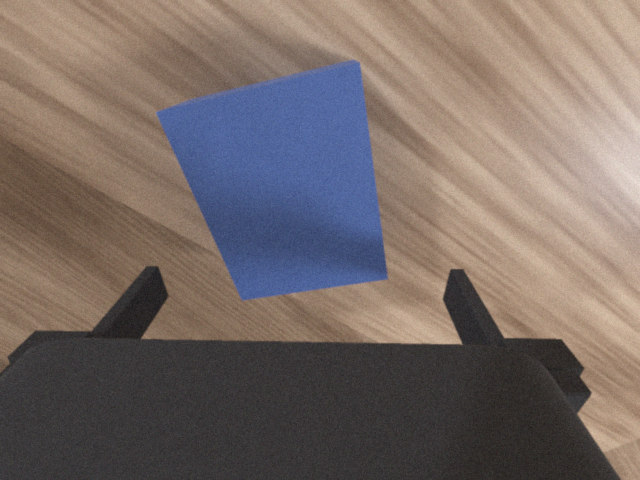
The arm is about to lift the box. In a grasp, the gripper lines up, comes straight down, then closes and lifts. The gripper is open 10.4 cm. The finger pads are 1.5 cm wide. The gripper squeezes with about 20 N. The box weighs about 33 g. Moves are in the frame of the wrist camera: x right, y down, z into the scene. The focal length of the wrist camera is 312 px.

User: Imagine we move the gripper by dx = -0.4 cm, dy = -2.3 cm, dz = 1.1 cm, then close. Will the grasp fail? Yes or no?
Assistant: No

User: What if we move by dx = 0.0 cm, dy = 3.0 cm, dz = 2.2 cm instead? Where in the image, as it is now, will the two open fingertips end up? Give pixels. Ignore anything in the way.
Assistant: [188, 343] and [425, 347]

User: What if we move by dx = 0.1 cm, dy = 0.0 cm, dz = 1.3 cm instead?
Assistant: [180, 278] and [434, 280]

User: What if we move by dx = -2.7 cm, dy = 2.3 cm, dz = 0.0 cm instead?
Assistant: [92, 343] and [372, 348]

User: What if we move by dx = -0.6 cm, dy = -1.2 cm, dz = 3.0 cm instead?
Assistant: [184, 247] and [407, 248]

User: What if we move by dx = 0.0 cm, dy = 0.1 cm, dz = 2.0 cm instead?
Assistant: [187, 278] and [426, 281]

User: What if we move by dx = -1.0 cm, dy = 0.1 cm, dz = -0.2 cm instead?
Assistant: [134, 284] and [420, 287]
